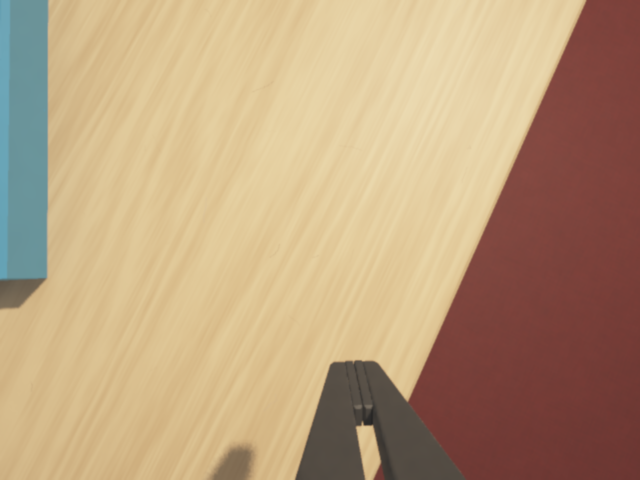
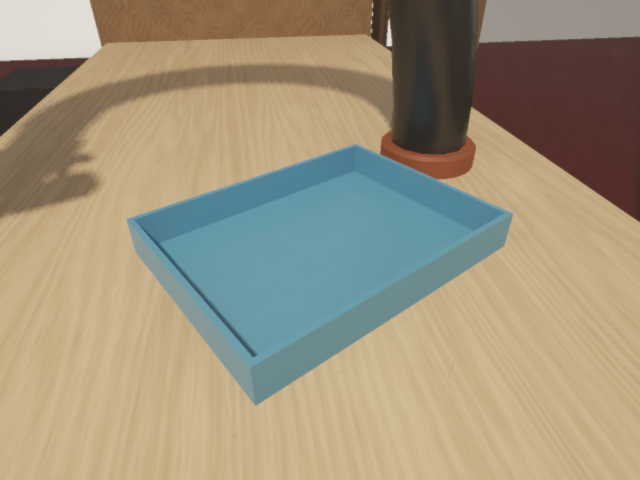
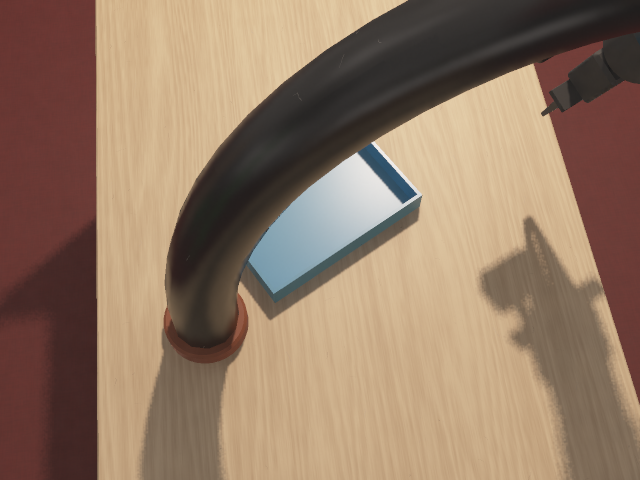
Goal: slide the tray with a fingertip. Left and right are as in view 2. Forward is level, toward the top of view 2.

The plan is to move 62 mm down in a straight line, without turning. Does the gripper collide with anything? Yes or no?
No
